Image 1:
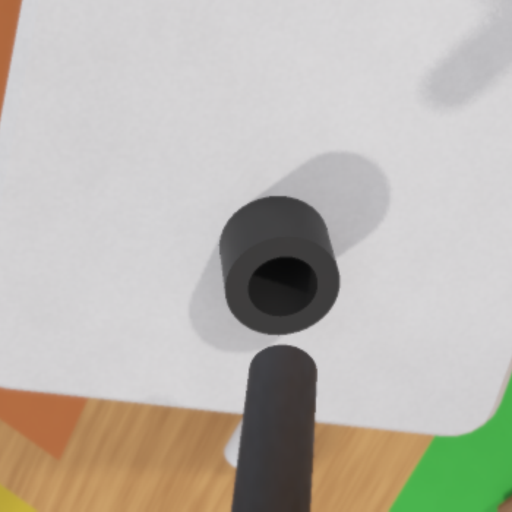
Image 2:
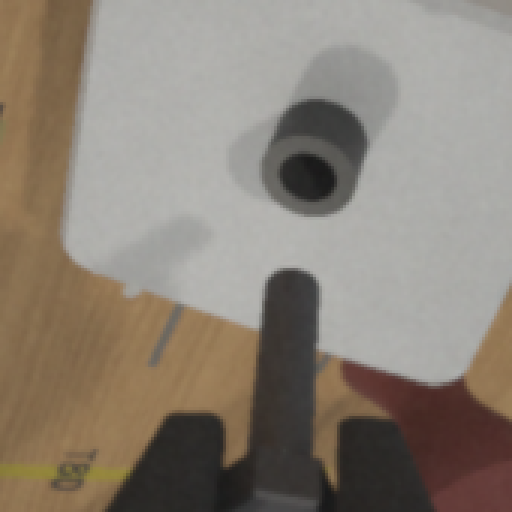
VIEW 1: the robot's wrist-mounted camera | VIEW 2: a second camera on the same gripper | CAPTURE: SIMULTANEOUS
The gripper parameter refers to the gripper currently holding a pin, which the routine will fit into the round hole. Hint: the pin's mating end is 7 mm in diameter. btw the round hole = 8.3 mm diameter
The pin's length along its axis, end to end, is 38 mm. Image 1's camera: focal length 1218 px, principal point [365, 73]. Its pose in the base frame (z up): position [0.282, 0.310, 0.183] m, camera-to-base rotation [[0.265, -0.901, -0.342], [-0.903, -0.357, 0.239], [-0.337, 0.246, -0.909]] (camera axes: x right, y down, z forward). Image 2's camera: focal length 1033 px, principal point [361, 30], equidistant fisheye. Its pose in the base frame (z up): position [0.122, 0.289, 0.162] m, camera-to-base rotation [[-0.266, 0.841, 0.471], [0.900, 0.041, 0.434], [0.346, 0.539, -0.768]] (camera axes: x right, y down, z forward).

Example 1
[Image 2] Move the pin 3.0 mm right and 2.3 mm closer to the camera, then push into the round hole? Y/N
No. That move goes the wrong way. Tilt the pin's rear end 9° left and 4° farther from the camera, pivoting on its leading end. Shift the pin 3.0 mm left and 2.3 mm closer to the camera. Then slide it straight in.
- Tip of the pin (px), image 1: [283, 372]
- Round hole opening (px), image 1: [283, 286]
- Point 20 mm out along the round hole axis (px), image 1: [304, 394]
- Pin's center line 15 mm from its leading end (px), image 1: [273, 479]
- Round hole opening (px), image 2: [308, 177]
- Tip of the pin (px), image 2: [292, 289]
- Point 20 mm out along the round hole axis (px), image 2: [274, 268]
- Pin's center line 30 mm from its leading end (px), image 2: [278, 473]
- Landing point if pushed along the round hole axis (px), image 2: [323, 196]
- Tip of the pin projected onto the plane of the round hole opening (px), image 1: [263, 266]
